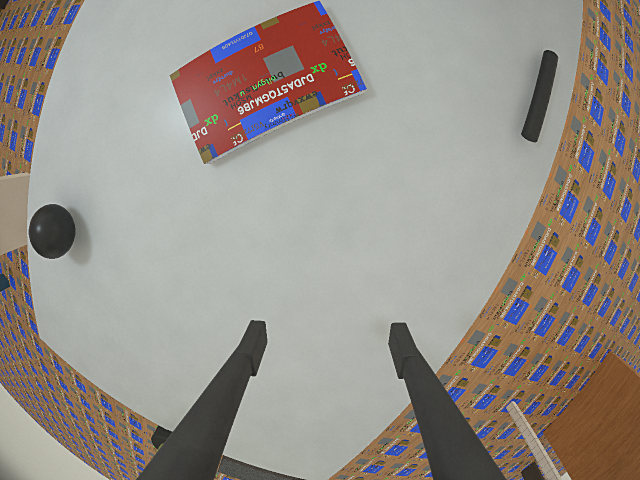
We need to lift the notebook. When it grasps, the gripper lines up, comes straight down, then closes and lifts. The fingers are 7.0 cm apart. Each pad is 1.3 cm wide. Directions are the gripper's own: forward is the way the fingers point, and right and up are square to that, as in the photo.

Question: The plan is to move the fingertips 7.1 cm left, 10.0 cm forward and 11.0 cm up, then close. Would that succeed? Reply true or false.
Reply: false
